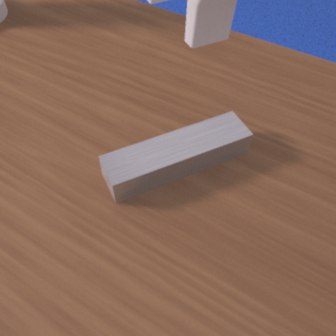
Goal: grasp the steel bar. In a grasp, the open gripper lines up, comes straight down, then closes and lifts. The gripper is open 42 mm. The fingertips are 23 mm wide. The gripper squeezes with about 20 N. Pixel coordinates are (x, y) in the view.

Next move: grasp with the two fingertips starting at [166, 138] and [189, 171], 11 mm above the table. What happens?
It's held firmly, and lifts cleanly.
